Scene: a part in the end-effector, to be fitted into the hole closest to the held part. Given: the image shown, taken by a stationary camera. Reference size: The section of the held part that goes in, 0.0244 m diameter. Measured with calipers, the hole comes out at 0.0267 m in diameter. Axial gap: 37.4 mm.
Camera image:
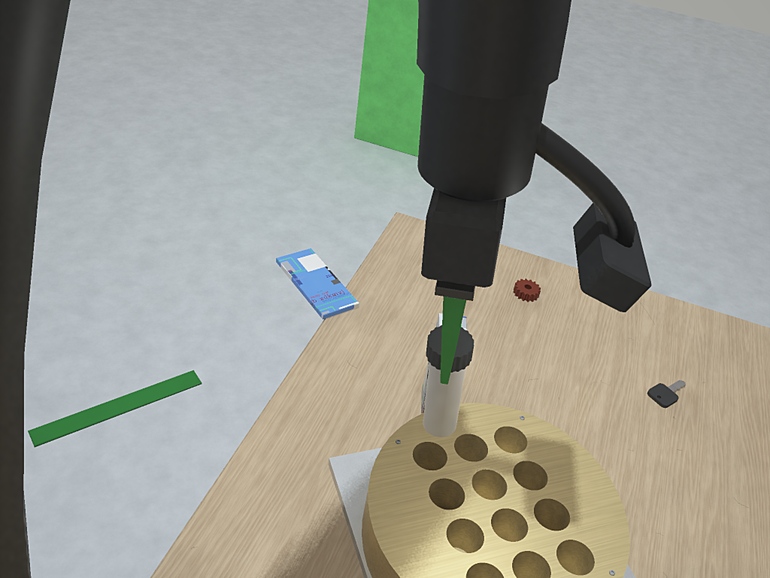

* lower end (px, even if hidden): [439, 424]
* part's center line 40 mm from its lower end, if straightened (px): [449, 387]
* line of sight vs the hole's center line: 38 degrees
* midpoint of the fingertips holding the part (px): [447, 363]

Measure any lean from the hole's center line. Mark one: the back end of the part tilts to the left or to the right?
left

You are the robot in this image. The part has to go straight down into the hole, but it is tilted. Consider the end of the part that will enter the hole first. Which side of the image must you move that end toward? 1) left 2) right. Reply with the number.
1
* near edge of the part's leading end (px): [436, 436]
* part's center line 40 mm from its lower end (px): [444, 387]
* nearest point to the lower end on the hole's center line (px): [438, 424]

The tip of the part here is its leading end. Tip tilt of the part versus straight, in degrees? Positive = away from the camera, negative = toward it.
+2°

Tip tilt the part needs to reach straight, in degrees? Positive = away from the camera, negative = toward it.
-2°
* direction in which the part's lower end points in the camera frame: [-0.04, 0.75, 0.66]
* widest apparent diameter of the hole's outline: 35 px
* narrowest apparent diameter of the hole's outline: 28 px
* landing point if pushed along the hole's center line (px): [431, 456]
